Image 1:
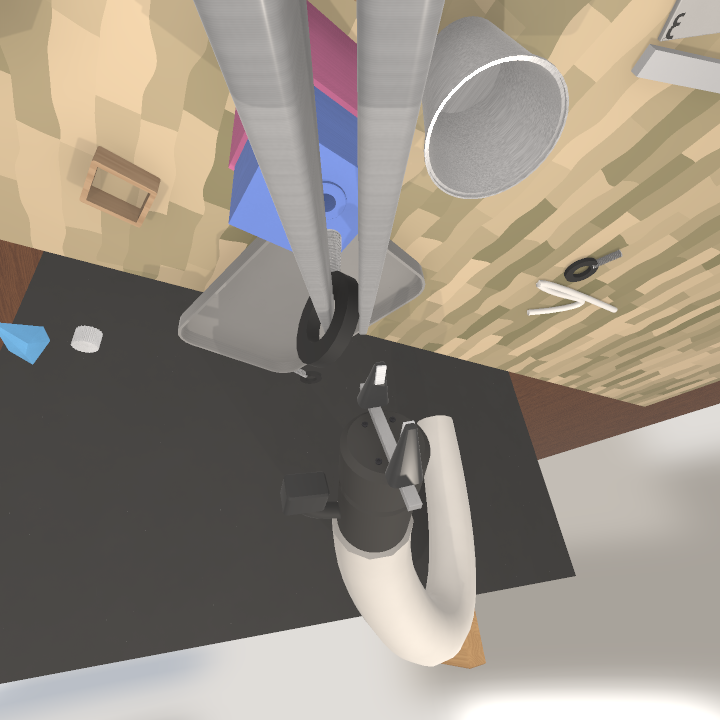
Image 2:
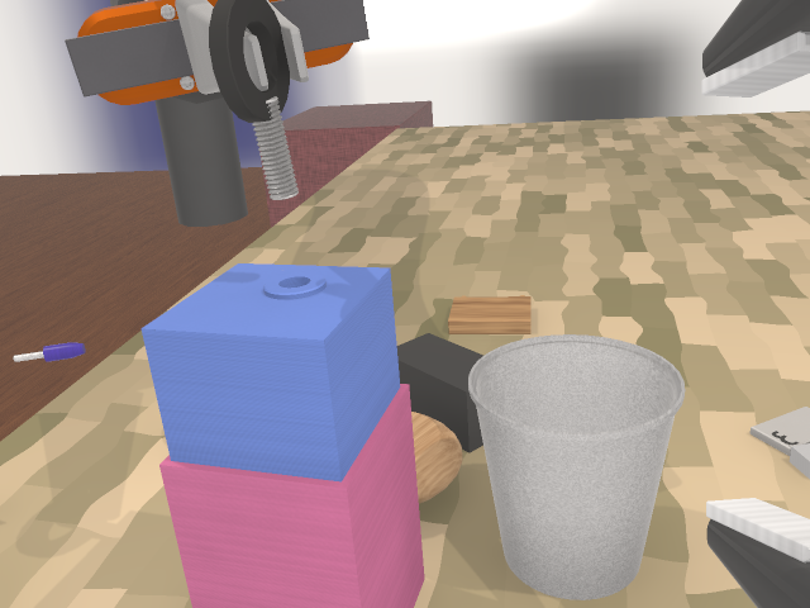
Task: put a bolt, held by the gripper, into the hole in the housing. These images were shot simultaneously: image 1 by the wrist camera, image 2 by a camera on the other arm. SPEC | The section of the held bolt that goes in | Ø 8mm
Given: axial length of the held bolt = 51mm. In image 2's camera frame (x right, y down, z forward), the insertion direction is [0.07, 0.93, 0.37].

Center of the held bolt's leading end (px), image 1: (330, 236)
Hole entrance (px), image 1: (325, 203)
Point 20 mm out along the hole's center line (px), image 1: (327, 238)
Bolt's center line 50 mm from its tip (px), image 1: (324, 360)
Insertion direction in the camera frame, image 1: [-0.10, -0.87, 0.49]
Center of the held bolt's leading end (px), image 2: (284, 195)
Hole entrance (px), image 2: (294, 282)
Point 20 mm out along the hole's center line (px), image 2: (284, 210)
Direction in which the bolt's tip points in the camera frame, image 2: [0.15, 0.89, 0.43]
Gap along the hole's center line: 23.2 mm
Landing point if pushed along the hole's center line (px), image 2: (295, 277)
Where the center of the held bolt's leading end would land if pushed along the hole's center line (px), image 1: (327, 194)
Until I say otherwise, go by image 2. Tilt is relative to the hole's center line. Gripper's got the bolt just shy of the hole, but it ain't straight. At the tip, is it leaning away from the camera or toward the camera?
Away
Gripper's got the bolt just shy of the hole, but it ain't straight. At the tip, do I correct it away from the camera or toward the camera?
Toward
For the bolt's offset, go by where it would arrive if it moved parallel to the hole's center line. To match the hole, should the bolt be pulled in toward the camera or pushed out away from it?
Pulled in
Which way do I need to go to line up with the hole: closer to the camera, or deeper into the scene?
Closer to the camera.
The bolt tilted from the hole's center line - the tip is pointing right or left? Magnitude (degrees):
Right, 5°
